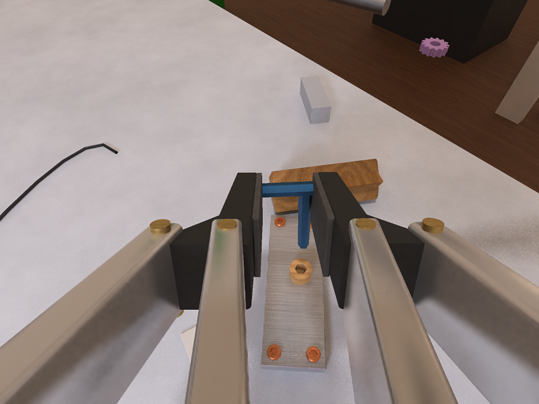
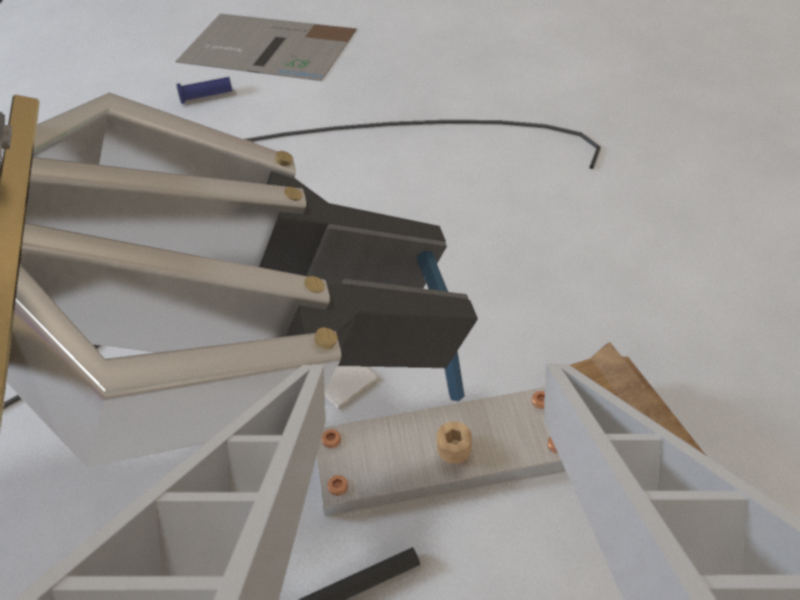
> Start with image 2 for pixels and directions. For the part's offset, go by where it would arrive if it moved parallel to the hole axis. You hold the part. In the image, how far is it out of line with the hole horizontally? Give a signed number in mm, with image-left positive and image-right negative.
-0.9 mm
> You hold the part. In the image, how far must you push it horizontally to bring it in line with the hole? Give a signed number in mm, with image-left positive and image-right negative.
+0.9 mm
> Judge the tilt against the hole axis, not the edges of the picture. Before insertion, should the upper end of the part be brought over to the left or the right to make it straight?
right
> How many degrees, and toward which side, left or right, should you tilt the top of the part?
5.5 degrees, right
